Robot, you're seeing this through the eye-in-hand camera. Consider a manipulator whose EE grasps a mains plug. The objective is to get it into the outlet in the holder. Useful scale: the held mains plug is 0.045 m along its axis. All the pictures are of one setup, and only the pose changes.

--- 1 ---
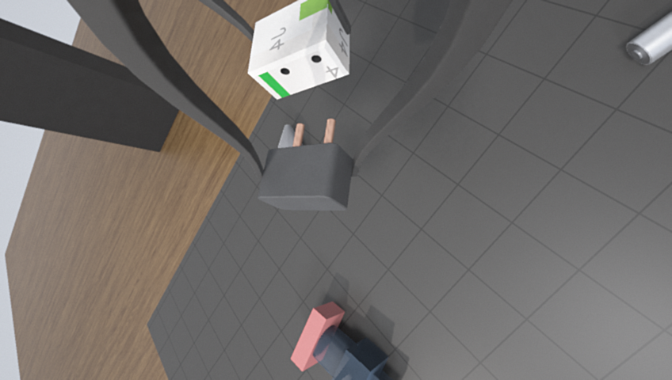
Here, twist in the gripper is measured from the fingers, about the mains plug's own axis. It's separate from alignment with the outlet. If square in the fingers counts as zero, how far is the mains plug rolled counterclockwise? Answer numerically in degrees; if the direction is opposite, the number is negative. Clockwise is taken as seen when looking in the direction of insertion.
31
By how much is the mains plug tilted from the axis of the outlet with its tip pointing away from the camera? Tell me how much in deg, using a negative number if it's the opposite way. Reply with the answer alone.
-4
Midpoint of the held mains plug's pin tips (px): [315, 122]

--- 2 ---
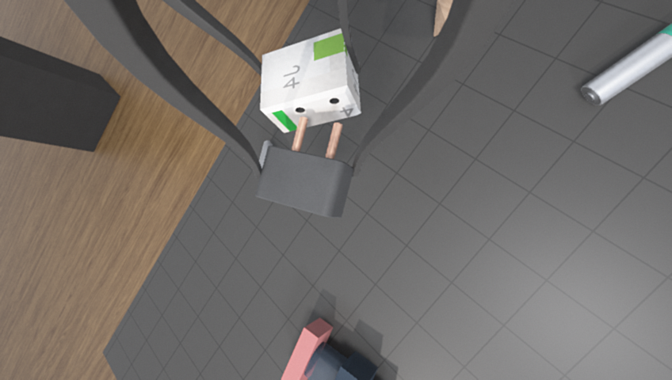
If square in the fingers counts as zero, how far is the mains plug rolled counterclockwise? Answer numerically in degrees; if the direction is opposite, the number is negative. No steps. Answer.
23
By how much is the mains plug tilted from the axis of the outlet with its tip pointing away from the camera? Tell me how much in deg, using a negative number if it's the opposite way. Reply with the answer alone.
-20
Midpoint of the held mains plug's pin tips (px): [321, 120]

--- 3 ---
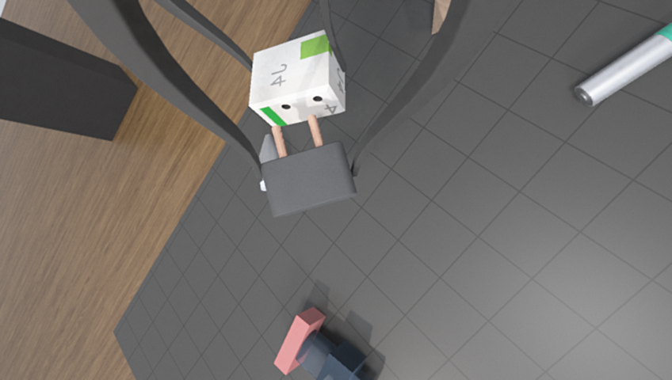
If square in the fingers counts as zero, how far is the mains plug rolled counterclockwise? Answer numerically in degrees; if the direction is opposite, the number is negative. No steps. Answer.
8
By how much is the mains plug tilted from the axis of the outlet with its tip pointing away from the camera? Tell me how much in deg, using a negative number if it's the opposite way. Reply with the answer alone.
-11
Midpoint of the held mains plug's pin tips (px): [293, 121]

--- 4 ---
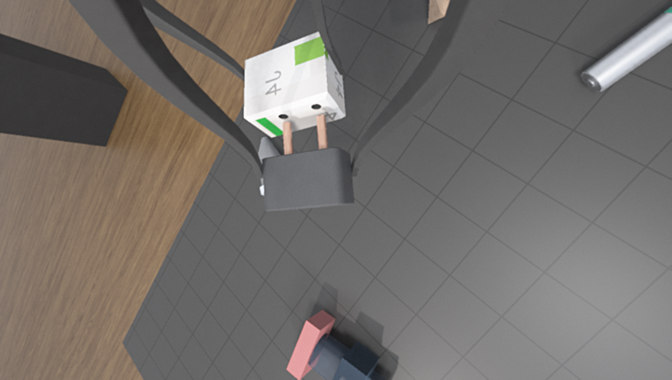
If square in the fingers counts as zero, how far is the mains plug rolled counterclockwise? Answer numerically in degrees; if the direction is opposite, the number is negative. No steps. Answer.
23
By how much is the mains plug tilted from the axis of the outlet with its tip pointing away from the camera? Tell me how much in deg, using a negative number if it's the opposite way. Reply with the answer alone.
-13
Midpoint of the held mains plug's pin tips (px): [303, 119]

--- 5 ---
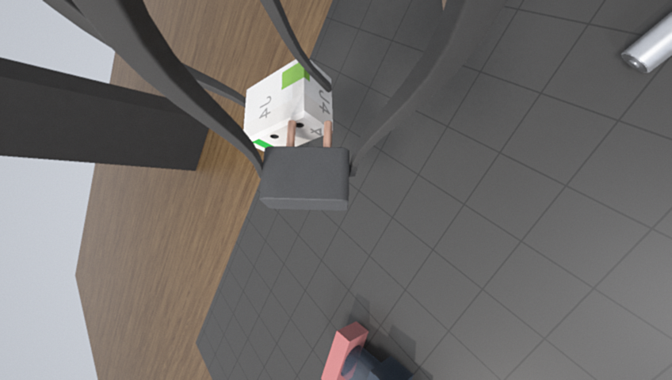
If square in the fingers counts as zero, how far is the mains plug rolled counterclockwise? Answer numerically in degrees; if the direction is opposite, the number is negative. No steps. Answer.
4
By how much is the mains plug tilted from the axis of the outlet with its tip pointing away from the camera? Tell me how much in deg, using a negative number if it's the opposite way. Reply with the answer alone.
-5
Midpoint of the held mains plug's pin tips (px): [310, 121]
